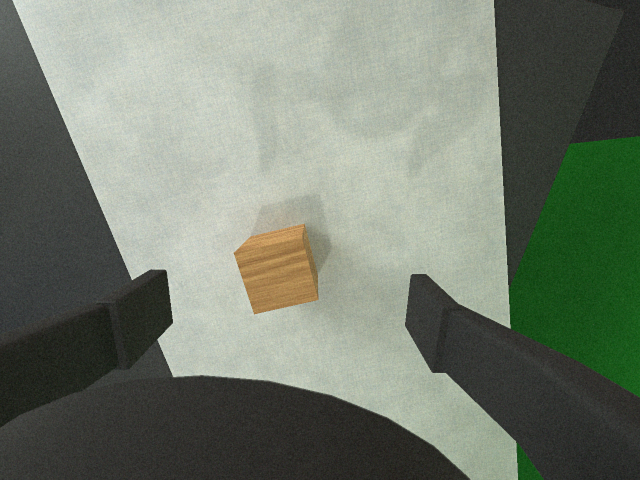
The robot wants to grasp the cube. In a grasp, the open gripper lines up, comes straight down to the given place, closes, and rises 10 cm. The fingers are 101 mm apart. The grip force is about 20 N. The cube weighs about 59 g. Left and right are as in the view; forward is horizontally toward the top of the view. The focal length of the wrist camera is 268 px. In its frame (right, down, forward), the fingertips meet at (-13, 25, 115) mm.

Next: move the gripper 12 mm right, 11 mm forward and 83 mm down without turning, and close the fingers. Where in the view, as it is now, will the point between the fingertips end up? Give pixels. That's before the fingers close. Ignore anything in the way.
(317, 231)

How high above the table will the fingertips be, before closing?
28 mm

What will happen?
A finger hits the cube on the way in.
